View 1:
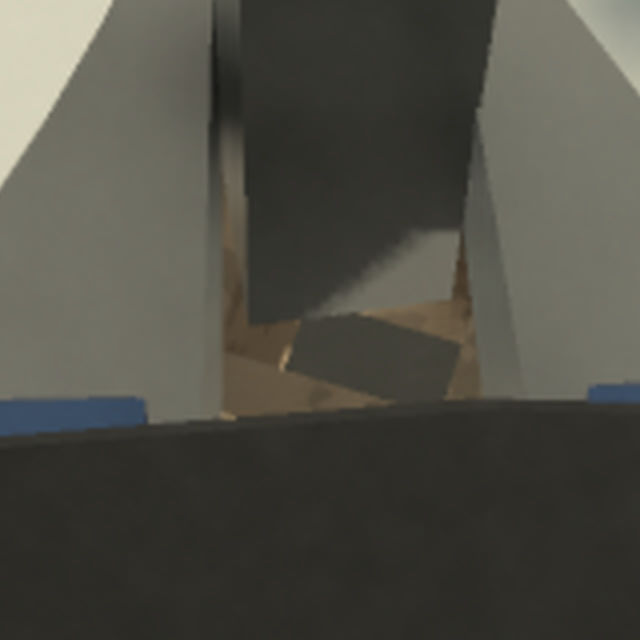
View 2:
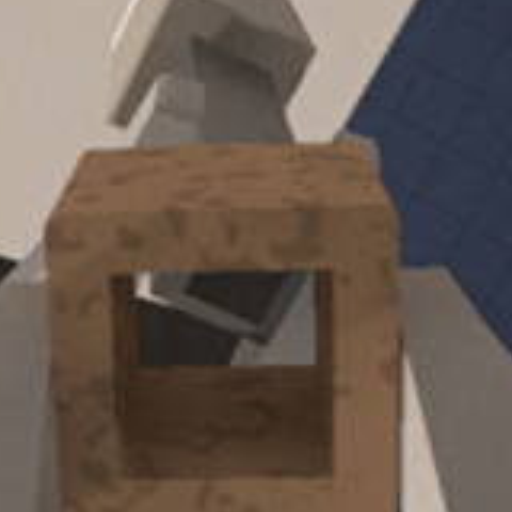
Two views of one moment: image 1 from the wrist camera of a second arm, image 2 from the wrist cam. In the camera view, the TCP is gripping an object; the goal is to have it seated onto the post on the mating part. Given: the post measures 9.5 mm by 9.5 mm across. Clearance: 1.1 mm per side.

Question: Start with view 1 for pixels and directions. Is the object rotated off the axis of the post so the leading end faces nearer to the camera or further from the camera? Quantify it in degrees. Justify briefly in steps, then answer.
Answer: Leading end at [360, 277]
10 mm back along its center line: [366, 354]
If it were straight, that would be at [353, 365]
The difference has a component of 11.8 px further from the camera
At about 16.43 px/mm, that's 11.8 / 16.43 = 0.7 mm
Its back end leans asin(0.7 / 10) = 4° that way, so its leading end points nearer to the camera
Answer: 4 deg nearer

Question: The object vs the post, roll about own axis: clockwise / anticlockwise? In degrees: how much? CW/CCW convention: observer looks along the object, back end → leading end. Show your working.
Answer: Across its leading end, its midline runs from [192, 229] to [538, 328]
Matched to the post, that would run from [182, 308] to [538, 246]
So it's rolled about 28° anticlockwise
Answer: 28 deg anticlockwise

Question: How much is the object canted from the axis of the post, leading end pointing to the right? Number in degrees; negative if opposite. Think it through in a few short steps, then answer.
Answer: Leading end at [360, 277]
10 mm back along its center line: [366, 354]
If it were straight, that would be at [353, 365]
The difference has a component of 12.3 px to the right
At about 18.05 px/mm, that's 12.3 / 18.05 = 0.7 mm
Its back end leans asin(0.7 / 10) = 4° that way, so its leading end points to the left
Answer: -4

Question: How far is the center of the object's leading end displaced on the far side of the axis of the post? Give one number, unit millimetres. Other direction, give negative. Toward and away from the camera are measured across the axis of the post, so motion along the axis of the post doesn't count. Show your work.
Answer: Leading end at [360, 277], post at [330, 243]
Gap along the axis ≈ 4.6 mm
Pushed straight on, it lands at [363, 230]
Its miss has a component of 15.2 px further from the camera
Scale that way ≈ 17.77 px/mm
Offset = 15.2 / 17.77 = 0.9 mm
Answer: 0.9

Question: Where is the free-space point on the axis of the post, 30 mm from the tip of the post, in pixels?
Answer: [319, 489]

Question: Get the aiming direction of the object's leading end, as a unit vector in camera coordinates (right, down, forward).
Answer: [-0.11, -0.58, -0.81]

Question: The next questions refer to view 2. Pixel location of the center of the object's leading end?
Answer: [224, 281]

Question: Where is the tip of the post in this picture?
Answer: [240, 274]

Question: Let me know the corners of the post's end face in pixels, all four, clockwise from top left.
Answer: [221, 219], [298, 255], [258, 327], [182, 292]

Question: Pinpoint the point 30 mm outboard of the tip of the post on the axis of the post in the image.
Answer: [274, 483]

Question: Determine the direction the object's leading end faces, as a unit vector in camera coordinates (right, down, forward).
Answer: [0.06, -0.28, 0.96]

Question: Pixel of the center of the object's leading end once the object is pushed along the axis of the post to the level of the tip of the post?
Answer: [221, 258]

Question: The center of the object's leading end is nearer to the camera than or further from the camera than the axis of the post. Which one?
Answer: Nearer

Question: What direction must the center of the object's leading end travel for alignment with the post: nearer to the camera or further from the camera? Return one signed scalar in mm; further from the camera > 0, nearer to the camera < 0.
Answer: 1.4
